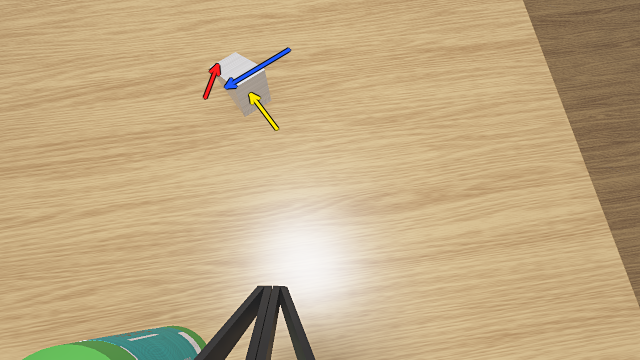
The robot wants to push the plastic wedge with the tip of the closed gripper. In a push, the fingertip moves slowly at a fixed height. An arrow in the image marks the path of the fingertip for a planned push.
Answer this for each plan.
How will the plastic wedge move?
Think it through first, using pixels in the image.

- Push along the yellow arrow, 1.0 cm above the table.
Center of mass: (242, 81)
Path: (276, 128) to (250, 94)
The line of the push goes through the center of mass.
That leaves almost no lever to turn it.
Answer: It slides along with almost no turn.
